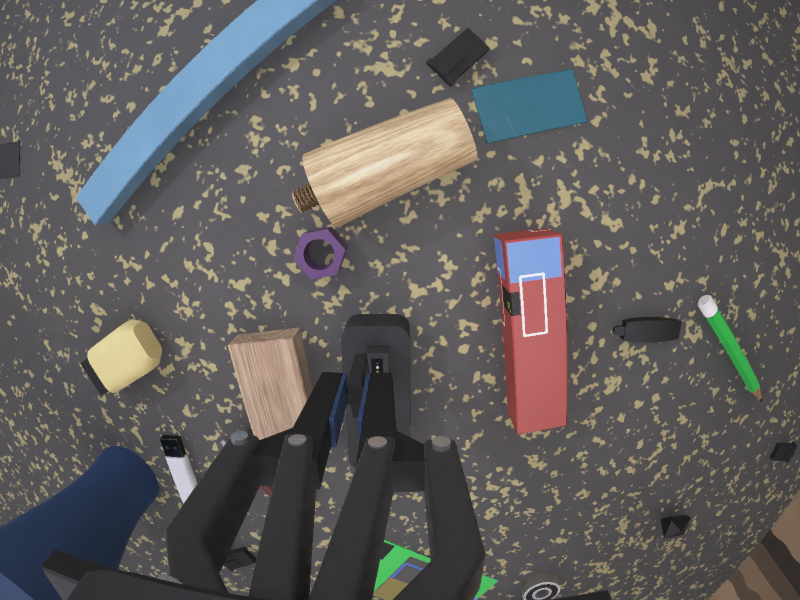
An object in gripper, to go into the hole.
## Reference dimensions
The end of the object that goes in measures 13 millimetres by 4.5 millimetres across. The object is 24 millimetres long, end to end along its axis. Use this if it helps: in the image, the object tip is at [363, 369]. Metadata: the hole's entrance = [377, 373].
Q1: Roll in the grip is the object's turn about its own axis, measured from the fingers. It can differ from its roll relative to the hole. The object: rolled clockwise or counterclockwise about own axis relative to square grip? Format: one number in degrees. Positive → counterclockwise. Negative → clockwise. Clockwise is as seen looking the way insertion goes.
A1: +7
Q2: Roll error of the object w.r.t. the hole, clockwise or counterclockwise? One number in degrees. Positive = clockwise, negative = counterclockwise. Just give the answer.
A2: -7
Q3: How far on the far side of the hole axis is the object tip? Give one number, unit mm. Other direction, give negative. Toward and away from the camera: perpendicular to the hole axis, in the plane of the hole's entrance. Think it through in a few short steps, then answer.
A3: Tip at [363, 369], hole at [377, 373]
Gap along the axis ≈ 10.0 mm
Pushed straight in, it lands at [365, 358]
Its miss has a component of 12.8 px to the near side
Scale that way ≈ 2.28 px/mm
Offset = 12.8 / 2.28 = 5.6 mm
=> -5.6
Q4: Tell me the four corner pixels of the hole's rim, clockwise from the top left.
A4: [370, 358], [382, 358], [383, 388], [371, 388]
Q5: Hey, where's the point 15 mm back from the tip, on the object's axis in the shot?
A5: [359, 387]
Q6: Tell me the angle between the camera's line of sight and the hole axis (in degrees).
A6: 25
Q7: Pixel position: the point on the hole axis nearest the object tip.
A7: [375, 384]
